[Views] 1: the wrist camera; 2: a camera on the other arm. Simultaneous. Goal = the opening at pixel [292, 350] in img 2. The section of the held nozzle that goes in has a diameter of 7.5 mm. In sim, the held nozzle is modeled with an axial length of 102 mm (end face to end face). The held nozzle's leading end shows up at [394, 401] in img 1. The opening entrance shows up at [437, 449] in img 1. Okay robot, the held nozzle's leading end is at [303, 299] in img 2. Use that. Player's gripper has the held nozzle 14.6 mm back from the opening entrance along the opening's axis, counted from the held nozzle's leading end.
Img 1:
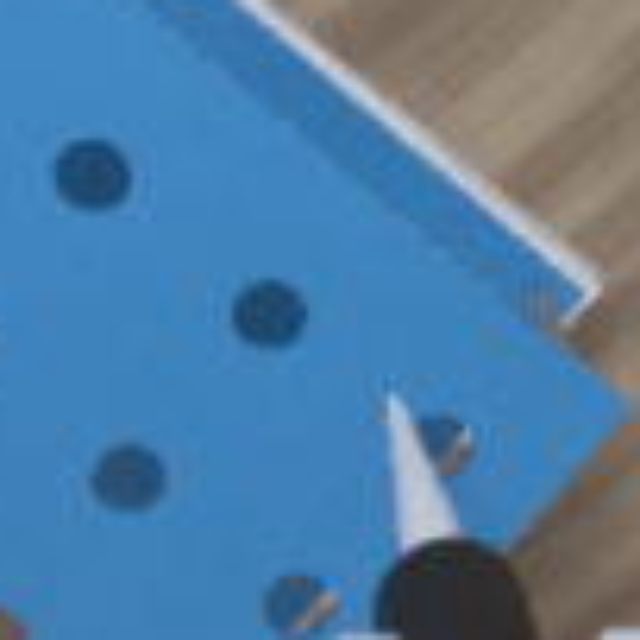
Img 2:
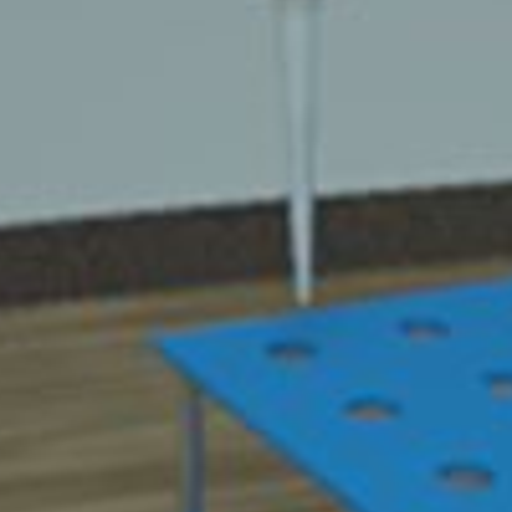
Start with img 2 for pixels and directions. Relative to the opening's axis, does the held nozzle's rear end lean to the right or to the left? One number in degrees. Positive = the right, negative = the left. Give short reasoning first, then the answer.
Tip at [303, 299]
50 mm back along its center line: [296, 6]
If it were straight, that would be at [318, 8]
The difference has a component of 21.6 px to the left
At about 6.26 px/mm, that's 21.6 / 6.26 = 3.5 mm
Its rear end leans asin(3.5 / 50) = 4° that way, so its tip points to the right
So: -4
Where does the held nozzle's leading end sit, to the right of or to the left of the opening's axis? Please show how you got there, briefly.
Tip at [303, 299], opening at [292, 350]
Gap along the axis ≈ 14.6 mm
Pushed straight in, it lands at [300, 379]
Its miss has a component of 8.5 px to the right
Scale that way ≈ 5.72 px/mm
Offset = 8.5 / 5.72 = 1.5 mm
So: right
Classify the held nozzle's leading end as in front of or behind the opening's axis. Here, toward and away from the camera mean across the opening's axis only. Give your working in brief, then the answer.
Img 2: tip at [303, 299], opening at [292, 350]
Img 1: tip at [394, 401], opening at [437, 449]
Let g be the gap along the axis, d the offset away from img 2's camera, and s the offset to the right in img 2
s ≈ 1.5 mm
In img 2 it looks 8.7 mm out along the axis: 0.93 g + 0.38 d = 8.7
In img 1 it looks -6.1 mm out along the axis: 0.35 g + 0.91 d + 0.22 s = -6.1
Solving: g = 14.5 mm, d = -12.7 mm
So: in front
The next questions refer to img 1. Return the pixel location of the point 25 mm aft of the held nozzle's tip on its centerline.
[415, 480]
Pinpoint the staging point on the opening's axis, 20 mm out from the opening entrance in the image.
[443, 509]
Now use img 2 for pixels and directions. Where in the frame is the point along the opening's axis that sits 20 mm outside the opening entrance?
[297, 244]
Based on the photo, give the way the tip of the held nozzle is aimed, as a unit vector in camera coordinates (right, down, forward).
[0.00, 0.90, 0.43]
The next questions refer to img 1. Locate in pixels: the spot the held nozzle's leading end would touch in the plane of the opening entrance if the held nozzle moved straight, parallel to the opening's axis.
[393, 363]
